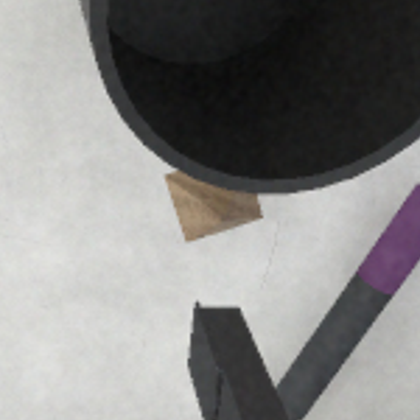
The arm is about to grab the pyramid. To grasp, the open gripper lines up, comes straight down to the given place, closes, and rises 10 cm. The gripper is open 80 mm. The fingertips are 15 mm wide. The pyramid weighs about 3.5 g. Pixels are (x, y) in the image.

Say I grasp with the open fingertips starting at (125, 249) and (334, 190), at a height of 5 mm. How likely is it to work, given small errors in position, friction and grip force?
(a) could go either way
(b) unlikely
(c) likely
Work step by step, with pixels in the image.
Way in: clear.
The fingers overlap it by 12 mm from their tips.
They meet a corner or a slope.
That's too steep for friction to hold.
Answer: b
